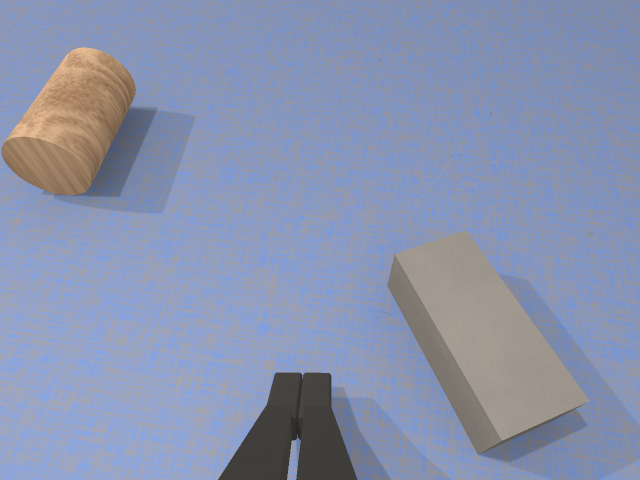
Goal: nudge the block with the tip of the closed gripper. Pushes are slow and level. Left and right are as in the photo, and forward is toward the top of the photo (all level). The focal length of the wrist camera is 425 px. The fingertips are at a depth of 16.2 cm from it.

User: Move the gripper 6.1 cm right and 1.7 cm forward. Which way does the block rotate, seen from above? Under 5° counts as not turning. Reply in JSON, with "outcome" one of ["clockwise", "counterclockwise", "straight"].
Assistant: {"outcome": "straight"}
